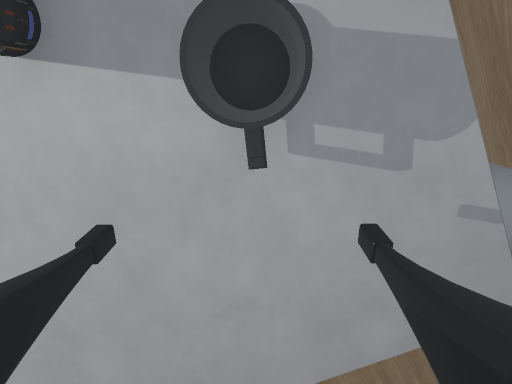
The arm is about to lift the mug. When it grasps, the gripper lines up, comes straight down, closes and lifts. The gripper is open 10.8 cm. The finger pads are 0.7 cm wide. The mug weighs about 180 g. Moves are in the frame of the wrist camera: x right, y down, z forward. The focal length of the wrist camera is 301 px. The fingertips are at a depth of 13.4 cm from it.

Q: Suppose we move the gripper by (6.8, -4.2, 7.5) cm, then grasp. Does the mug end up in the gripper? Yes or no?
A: No

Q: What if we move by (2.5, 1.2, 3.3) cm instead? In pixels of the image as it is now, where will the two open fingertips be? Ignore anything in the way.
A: (189, 247) and (384, 247)
